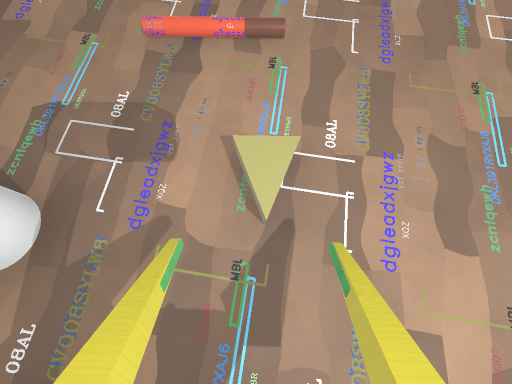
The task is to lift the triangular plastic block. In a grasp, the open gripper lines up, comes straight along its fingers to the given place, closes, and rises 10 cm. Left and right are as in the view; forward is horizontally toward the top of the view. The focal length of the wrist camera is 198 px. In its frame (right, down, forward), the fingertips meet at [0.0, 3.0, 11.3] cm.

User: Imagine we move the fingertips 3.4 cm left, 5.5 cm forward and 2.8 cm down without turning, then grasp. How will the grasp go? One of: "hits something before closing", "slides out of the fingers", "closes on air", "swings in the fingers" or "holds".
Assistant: hits something before closing

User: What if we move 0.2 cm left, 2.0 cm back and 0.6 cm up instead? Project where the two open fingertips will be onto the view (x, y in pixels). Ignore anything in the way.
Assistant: [170, 281] and [332, 285]

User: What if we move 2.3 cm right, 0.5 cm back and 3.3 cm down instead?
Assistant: [230, 250] and [346, 253]
